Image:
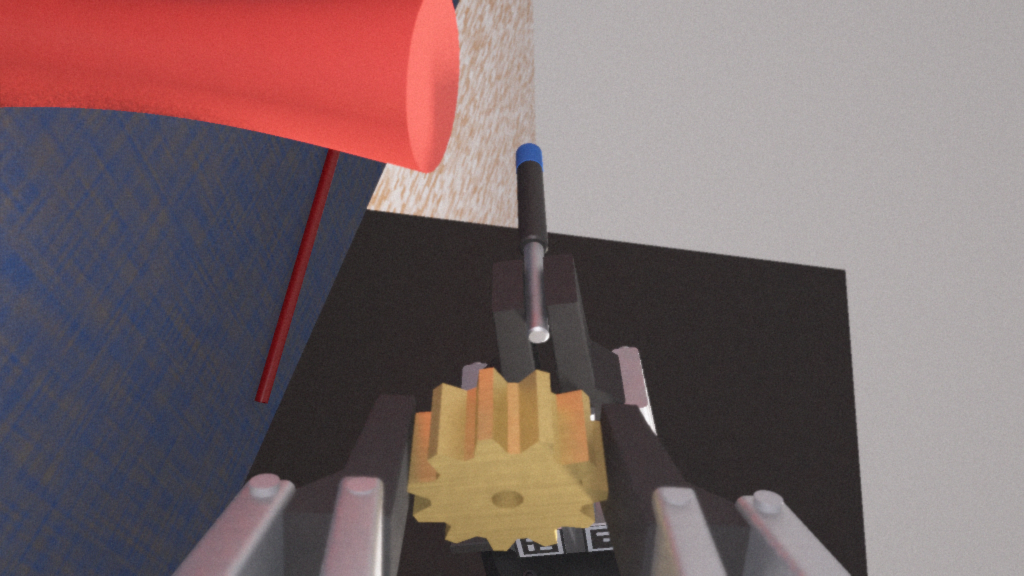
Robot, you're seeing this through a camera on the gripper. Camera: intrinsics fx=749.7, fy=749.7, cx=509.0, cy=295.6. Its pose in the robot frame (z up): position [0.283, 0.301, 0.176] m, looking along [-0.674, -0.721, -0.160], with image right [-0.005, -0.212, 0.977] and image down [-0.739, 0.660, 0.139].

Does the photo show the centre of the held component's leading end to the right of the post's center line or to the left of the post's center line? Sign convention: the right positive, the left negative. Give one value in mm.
-7.8
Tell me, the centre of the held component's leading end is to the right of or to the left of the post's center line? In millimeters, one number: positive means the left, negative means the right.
7.8
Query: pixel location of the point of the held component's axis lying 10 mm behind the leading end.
(507, 468)
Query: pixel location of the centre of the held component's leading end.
(507, 429)
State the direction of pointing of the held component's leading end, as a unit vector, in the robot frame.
[0.00, -0.98, -0.22]
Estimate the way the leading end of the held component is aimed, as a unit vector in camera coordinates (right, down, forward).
[-0.01, -0.67, 0.74]
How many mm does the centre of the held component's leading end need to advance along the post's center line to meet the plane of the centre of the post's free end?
28.0 mm
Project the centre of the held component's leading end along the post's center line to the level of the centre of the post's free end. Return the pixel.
(506, 338)
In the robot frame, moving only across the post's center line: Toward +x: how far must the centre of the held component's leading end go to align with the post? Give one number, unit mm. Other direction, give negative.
0.4
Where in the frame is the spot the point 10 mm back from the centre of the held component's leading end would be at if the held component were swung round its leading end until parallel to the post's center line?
(507, 468)
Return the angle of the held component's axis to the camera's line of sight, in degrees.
52
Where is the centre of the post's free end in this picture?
(537, 336)
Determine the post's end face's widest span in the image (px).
17
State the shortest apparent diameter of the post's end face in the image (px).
12
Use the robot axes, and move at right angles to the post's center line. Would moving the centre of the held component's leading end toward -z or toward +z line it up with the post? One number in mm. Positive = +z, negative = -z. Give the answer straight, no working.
7.6
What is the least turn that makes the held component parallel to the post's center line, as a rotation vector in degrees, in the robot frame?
[0, 0, 0]
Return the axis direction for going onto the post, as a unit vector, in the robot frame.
[0.00, -0.98, -0.22]
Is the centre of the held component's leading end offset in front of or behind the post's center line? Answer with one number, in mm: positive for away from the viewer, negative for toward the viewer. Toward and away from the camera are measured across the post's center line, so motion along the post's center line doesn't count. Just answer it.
0.2
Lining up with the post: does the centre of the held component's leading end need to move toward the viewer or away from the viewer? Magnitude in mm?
0.2 mm toward
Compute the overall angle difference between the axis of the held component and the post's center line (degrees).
0
